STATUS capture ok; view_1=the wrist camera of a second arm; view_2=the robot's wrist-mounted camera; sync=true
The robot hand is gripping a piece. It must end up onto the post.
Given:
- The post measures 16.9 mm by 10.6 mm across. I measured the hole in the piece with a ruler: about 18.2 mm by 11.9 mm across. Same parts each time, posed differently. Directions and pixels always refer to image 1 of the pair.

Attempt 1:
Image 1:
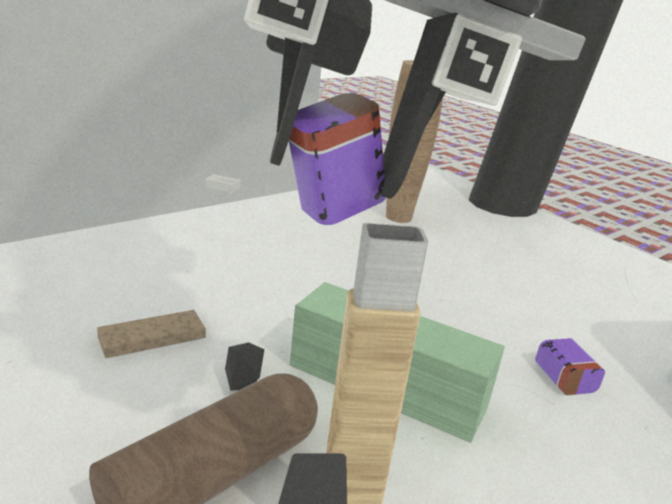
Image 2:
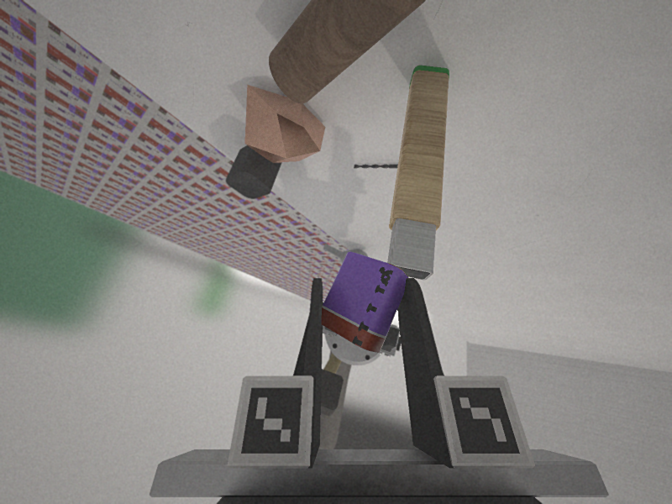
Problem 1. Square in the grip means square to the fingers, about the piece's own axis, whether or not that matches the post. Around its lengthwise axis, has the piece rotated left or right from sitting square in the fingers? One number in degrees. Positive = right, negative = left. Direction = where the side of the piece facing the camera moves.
33
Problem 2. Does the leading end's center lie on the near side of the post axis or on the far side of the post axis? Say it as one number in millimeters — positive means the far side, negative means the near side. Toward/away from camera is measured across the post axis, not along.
8.4
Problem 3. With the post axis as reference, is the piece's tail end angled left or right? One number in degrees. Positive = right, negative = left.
-12
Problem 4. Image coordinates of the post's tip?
[394, 232]
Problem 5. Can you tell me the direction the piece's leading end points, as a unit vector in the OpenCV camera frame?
[0.12, 0.79, 0.60]

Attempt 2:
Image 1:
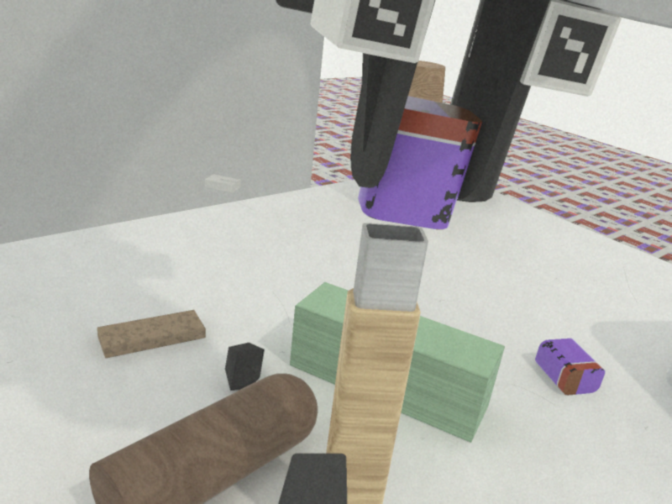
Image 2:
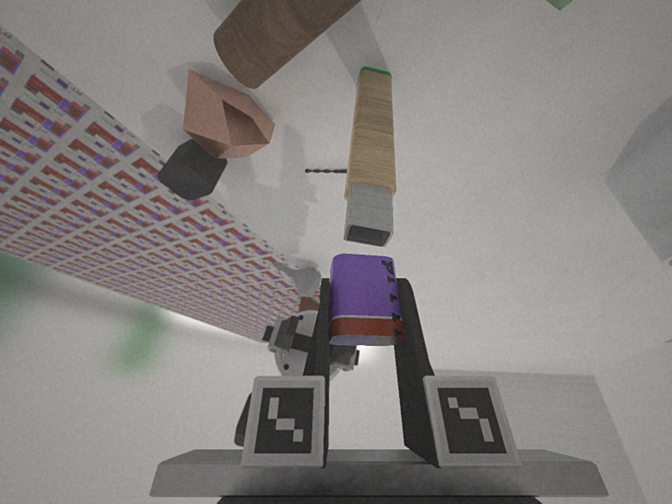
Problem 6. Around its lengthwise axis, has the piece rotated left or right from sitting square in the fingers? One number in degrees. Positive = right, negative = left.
-8
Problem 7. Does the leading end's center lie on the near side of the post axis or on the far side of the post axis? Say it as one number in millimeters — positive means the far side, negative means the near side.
-6.7
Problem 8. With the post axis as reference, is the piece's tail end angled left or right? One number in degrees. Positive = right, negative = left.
6
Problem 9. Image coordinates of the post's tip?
[394, 232]
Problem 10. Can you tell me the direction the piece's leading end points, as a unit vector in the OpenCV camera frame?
[-0.21, 0.88, 0.43]

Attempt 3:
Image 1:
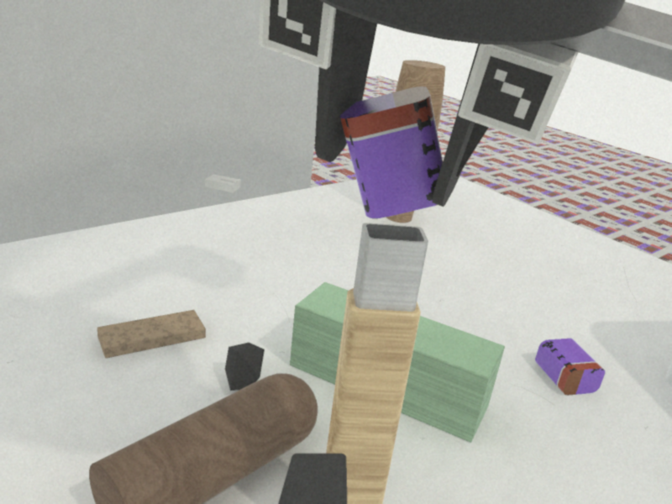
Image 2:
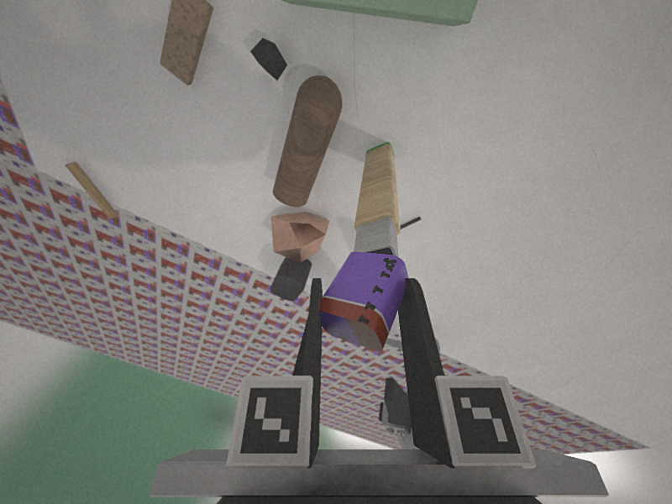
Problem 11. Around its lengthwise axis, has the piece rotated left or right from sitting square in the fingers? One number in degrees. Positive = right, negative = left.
23
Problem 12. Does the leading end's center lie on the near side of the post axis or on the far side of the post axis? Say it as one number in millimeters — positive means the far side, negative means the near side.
3.2
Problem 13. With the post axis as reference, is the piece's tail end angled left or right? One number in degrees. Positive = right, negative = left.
-20
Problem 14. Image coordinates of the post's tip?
[394, 232]
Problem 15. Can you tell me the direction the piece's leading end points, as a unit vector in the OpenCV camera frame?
[0.25, 0.87, 0.43]

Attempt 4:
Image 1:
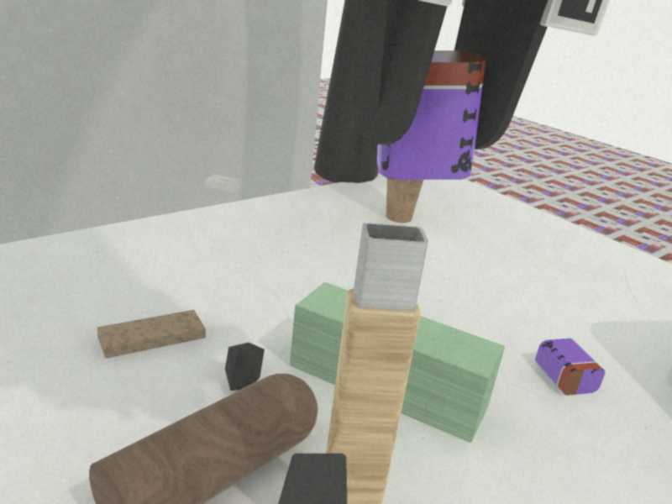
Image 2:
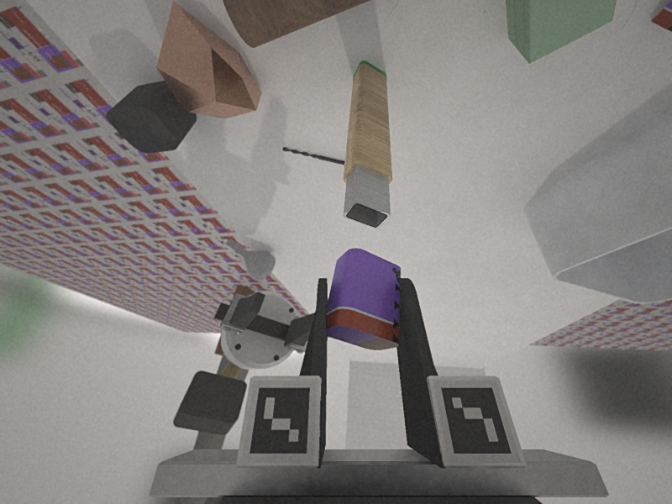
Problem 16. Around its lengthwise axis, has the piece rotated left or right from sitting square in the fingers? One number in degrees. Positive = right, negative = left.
-27
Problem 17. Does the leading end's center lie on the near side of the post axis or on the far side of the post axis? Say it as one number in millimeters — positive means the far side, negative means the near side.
-3.3
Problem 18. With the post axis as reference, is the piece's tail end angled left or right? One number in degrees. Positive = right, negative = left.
-5
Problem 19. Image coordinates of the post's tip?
[394, 232]
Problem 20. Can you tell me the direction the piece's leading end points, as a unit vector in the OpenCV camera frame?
[-0.01, 0.89, 0.46]
